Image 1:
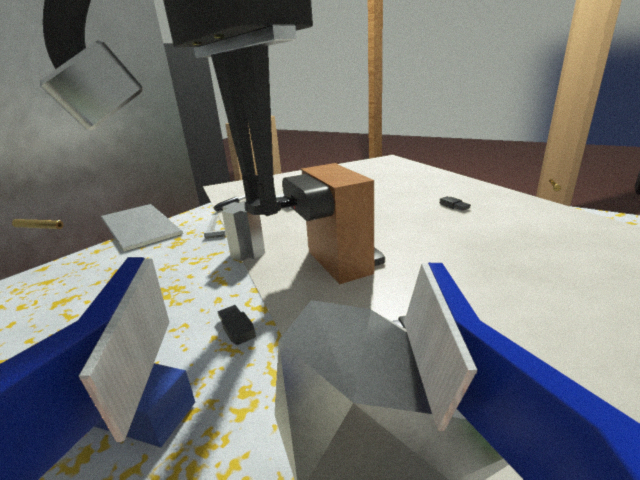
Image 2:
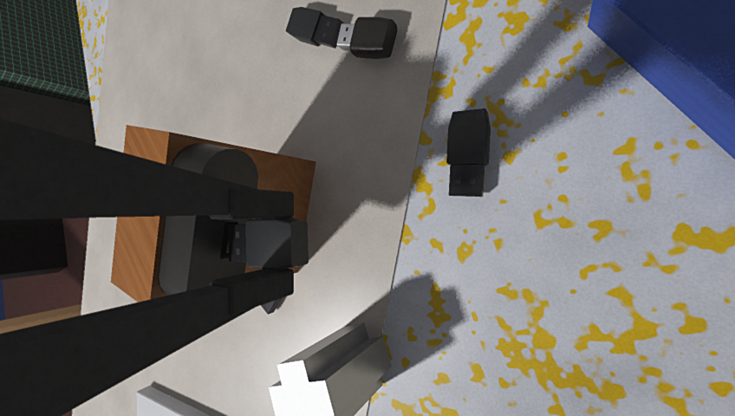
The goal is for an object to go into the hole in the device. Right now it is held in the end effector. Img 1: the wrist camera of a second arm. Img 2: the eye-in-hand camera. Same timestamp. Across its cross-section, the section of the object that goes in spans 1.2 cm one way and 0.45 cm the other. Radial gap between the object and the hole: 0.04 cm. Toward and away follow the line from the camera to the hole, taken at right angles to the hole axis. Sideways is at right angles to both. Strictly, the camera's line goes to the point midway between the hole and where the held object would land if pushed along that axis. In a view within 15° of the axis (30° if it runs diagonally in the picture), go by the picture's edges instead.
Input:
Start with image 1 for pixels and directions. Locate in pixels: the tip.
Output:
(290, 200)

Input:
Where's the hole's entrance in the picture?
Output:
(294, 200)

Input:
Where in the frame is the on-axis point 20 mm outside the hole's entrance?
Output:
(266, 205)

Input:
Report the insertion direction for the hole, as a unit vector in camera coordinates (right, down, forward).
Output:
[0.91, -0.22, 0.36]

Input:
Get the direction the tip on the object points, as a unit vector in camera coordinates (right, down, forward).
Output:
[0.77, -0.23, 0.60]

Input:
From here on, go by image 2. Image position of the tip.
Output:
(234, 242)

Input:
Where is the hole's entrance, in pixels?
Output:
(229, 240)

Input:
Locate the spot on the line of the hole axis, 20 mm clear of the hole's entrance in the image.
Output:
(270, 257)

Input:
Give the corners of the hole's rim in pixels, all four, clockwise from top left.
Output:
(224, 222), (238, 221), (233, 257), (219, 259)

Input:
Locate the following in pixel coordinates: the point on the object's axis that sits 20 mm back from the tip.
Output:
(272, 242)

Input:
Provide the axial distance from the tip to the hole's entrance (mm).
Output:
3

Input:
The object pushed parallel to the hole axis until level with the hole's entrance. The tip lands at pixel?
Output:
(228, 240)

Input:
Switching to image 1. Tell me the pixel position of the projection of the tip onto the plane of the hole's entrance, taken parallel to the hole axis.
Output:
(294, 199)

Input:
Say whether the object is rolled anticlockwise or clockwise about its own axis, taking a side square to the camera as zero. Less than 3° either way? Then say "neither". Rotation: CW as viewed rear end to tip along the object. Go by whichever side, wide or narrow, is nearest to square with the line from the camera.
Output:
clockwise

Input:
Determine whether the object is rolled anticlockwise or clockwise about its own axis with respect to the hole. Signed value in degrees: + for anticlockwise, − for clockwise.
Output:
0

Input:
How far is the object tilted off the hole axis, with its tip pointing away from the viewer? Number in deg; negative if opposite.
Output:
16

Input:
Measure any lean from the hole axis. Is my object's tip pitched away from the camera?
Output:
Yes.
